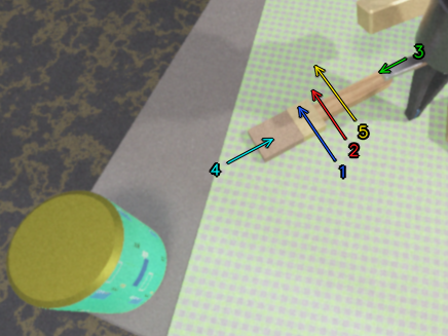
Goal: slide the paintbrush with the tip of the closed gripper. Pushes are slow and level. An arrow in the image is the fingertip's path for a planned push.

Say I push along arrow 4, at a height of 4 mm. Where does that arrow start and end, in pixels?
From [227, 162] to [272, 139]

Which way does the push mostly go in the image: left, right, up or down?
right

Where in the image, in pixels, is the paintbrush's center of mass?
[316, 114]

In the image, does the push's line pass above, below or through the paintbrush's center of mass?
Through it

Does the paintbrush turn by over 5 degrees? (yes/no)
no
